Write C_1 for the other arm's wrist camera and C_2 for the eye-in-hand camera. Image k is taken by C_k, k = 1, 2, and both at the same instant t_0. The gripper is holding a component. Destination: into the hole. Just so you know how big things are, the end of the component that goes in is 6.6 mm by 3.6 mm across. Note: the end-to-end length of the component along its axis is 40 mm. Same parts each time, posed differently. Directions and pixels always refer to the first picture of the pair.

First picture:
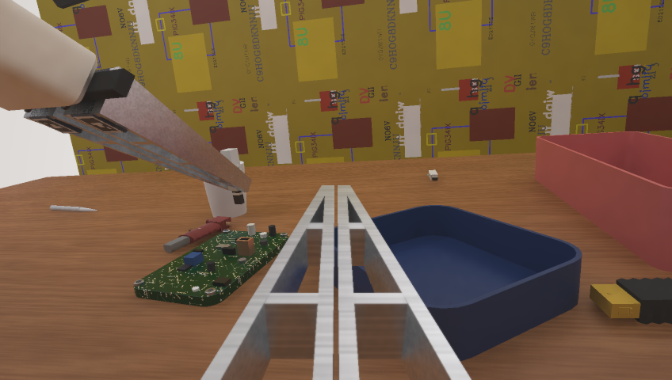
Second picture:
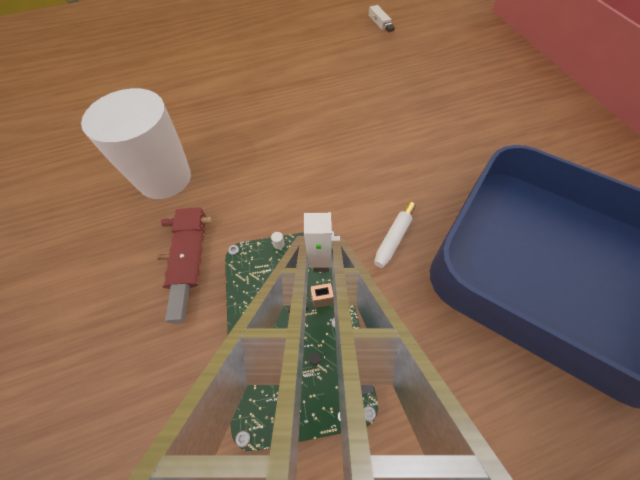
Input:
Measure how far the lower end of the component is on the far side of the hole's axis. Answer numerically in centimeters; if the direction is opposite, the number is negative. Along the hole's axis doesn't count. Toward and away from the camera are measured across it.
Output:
0.01

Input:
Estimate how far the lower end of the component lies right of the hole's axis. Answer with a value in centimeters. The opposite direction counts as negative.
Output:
0.01

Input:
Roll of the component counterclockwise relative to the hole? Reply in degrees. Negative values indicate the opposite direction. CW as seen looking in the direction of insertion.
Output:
-10

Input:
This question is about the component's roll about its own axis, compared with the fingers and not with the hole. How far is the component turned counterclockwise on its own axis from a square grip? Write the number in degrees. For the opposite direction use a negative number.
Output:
0

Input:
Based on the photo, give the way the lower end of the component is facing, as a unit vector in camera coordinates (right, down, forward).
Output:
[0.12, 0.95, 0.28]

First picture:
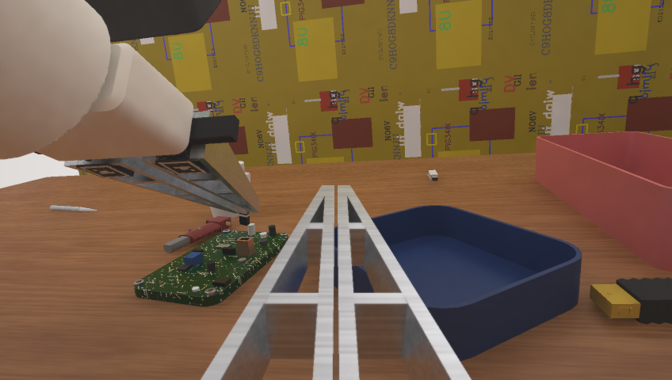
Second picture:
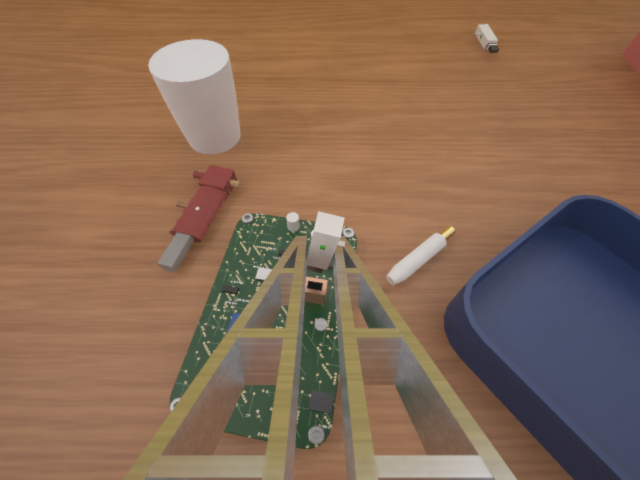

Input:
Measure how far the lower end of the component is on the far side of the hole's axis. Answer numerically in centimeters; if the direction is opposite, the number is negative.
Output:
0.31

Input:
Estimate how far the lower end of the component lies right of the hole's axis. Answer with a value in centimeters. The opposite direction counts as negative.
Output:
0.16

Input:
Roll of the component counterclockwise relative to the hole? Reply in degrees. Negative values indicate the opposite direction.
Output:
-1

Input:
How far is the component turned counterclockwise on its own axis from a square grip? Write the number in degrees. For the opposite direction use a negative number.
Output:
-11

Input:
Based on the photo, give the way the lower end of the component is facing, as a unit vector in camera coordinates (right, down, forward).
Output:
[-0.03, 0.93, 0.37]
